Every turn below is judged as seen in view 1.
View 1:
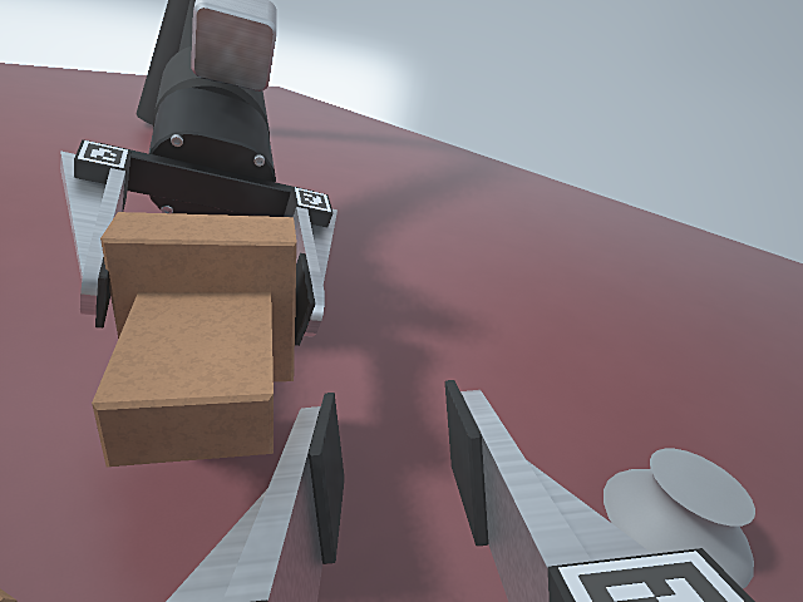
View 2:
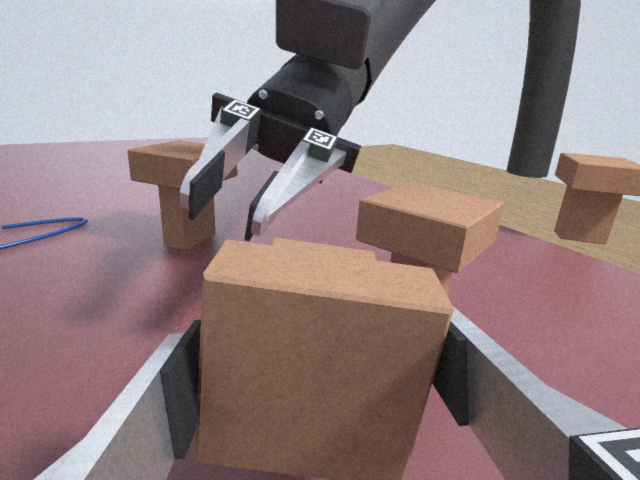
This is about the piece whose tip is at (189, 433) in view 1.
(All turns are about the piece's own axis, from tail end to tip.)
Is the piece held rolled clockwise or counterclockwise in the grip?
counterclockwise
